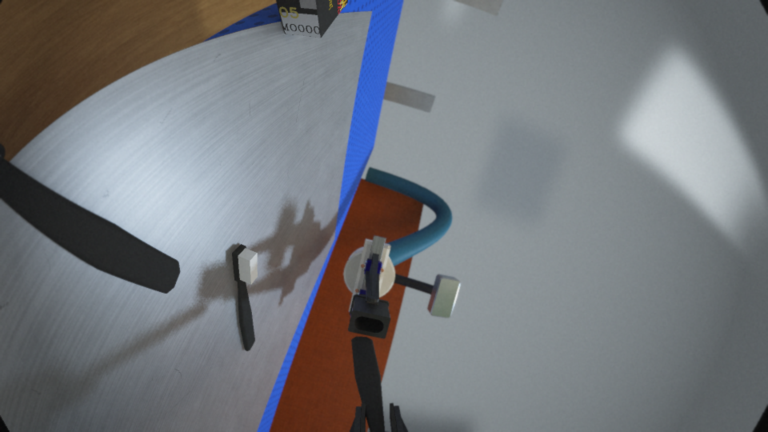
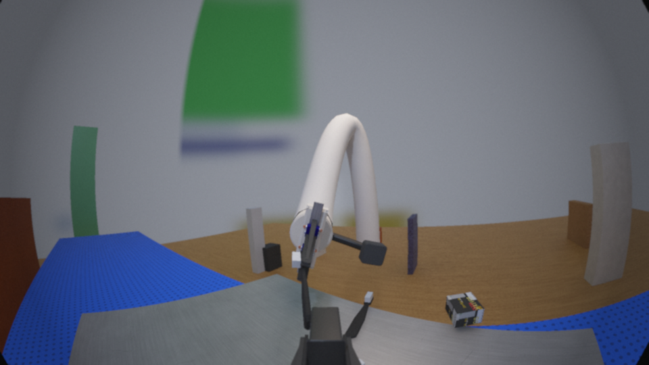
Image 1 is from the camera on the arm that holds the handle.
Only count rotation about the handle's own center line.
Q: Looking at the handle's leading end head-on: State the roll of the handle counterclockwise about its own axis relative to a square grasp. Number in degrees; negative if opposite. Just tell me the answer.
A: 9

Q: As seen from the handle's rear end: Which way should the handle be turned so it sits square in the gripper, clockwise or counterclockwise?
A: Counterclockwise
